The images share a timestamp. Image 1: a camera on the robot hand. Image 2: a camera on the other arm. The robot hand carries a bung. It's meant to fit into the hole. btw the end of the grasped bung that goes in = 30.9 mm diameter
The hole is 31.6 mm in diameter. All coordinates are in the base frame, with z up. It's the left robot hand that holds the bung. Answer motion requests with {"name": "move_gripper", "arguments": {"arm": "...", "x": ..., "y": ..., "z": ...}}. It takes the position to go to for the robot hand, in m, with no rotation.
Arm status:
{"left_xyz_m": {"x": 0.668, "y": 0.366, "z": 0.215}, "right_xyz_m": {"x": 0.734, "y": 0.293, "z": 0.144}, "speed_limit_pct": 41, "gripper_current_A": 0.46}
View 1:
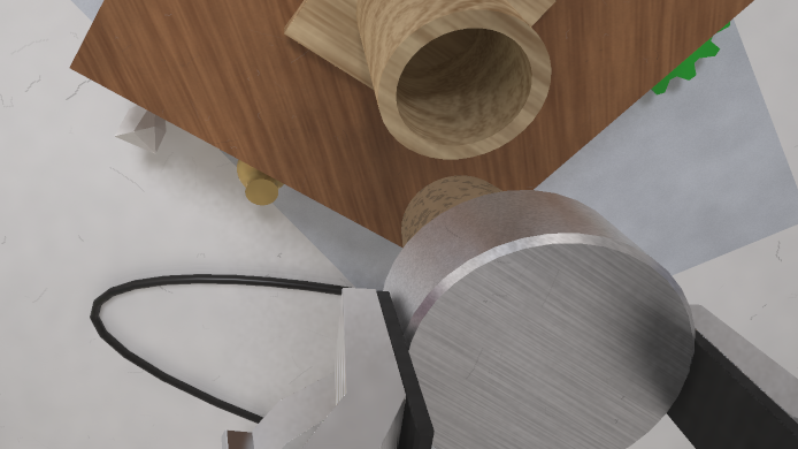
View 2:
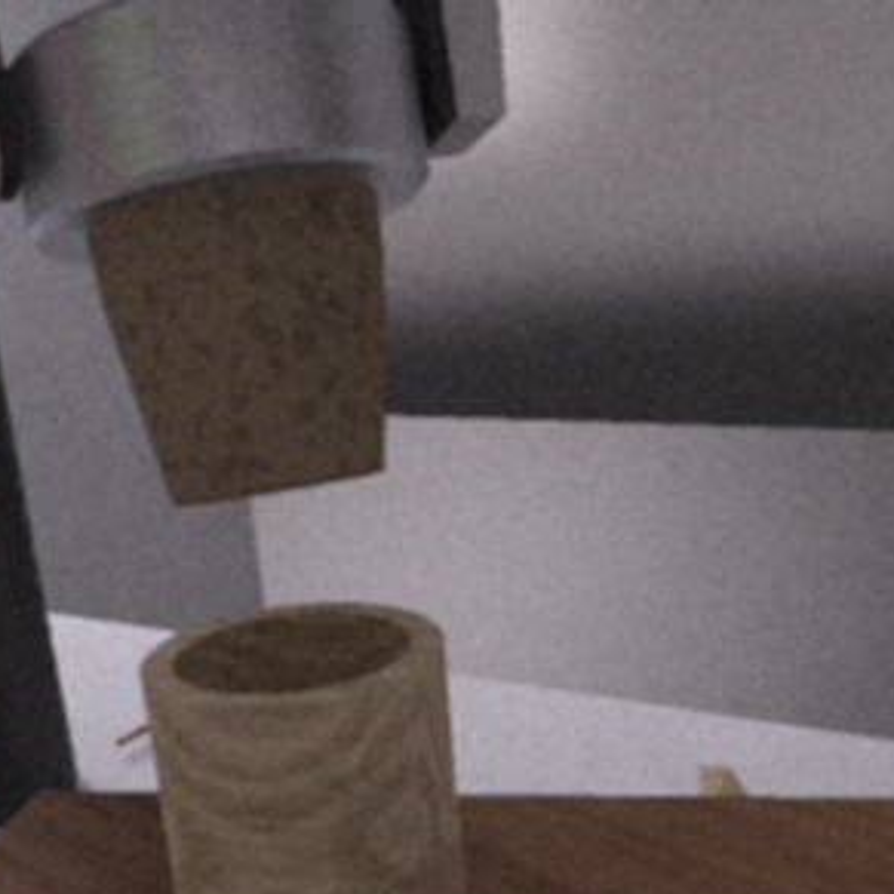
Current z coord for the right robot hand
0.144 m
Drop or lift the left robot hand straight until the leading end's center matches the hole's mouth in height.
{"name": "move_gripper", "arguments": {"arm": "left", "x": 0.668, "y": 0.366, "z": 0.189}}
